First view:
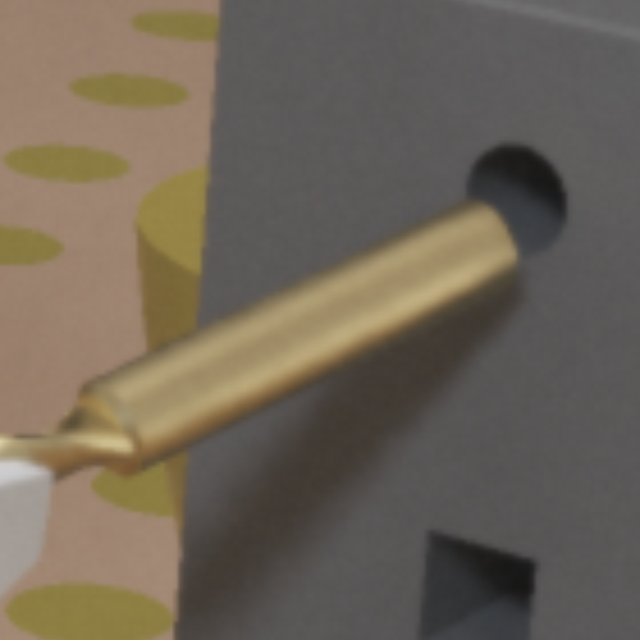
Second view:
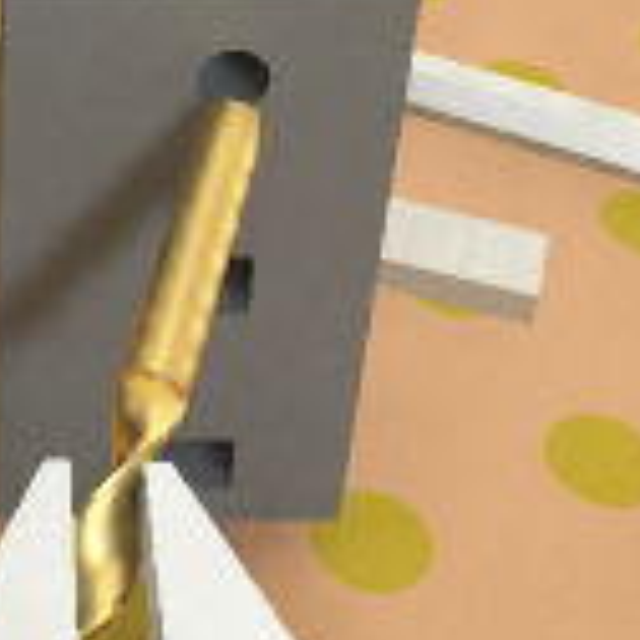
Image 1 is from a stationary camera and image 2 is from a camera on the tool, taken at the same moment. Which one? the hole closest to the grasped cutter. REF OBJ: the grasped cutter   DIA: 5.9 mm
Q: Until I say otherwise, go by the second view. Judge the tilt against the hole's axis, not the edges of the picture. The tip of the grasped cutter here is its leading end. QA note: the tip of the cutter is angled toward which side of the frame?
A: Right
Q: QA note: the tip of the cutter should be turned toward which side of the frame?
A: Left
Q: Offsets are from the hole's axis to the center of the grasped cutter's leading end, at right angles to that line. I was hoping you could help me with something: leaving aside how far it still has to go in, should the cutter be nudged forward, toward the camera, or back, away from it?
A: forward
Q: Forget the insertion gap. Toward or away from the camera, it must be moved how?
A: Toward the camera
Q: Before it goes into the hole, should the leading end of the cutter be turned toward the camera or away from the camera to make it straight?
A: away
